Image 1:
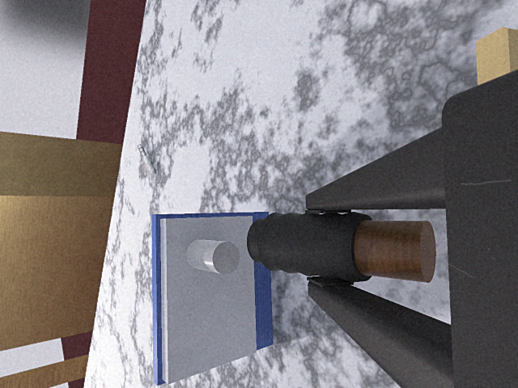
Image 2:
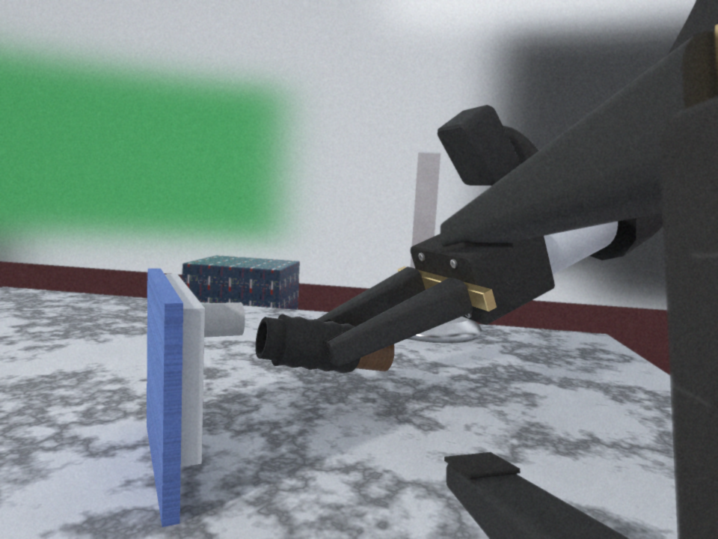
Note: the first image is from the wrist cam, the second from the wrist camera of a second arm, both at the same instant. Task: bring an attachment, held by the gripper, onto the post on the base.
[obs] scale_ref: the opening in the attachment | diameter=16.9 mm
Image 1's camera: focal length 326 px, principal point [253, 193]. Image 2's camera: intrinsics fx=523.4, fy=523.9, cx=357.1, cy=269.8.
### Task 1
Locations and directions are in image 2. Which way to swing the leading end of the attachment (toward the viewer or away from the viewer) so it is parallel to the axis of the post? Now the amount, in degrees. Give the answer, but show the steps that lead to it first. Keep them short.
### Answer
Leading end at [261, 337]
50 mm back along its center line: [350, 349]
If it were straight, that would be at [351, 332]
The difference has a component of 0.8 px away from the viewer
At about 0.76 px/mm, that's 0.8 / 0.76 = 1.1 mm
Its rear end leans asin(1.1 / 50) = 1° that way, so its leading end points toward the viewer
Final answer: 1° away
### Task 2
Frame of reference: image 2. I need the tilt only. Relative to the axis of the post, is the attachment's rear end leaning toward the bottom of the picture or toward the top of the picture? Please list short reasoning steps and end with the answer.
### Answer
Leading end at [261, 337]
50 mm back along its center line: [350, 349]
If it were straight, that would be at [351, 332]
The difference has a component of 16.6 px toward the bottom of the picture
At about 1.85 px/mm, that's 16.6 / 1.85 = 9.0 mm
Its rear end leans asin(9.0 / 50) = 10° that way, so its leading end points toward the top of the picture
Final answer: down
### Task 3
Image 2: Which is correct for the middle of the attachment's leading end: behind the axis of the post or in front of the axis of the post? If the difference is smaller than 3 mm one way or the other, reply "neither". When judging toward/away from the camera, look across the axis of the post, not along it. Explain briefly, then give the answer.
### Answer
Image 2: leading end at [261, 337], post at [241, 319]
Image 1: leading end at [261, 240], post at [226, 257]
Let g be the gap along the axis, d the offset away from image 2's camera, and s the offset downward in image 2
s ≈ 9.5 mm
In image 2 it looks 9.9 mm out along the axis: 0.98 g - 0.22 d = 9.9
In image 1 it looks -10.5 mm across the axis (down is positive): -1.0 d + 0.02 s = -10.5
Solving: g = 12.5 mm, d = 10.7 mm
Final answer: behind
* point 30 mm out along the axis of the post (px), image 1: [266, 264]
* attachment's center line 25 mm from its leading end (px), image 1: [306, 243]
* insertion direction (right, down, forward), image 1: [-0.61, 0.07, 0.79]
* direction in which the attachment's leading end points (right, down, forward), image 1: [-0.75, 0.05, 0.66]
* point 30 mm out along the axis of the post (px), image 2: [300, 316]
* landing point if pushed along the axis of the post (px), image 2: [236, 338]
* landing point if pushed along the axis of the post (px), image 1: [245, 239]
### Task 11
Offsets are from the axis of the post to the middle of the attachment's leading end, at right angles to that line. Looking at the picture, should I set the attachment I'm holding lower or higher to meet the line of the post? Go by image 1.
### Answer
lower
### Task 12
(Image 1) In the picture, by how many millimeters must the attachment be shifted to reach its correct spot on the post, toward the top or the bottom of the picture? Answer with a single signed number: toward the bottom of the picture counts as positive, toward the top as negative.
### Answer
+9.9 mm
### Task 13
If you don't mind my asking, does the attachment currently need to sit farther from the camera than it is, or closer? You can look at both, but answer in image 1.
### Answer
closer
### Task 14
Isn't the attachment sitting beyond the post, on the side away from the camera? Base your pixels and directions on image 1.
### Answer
Yes
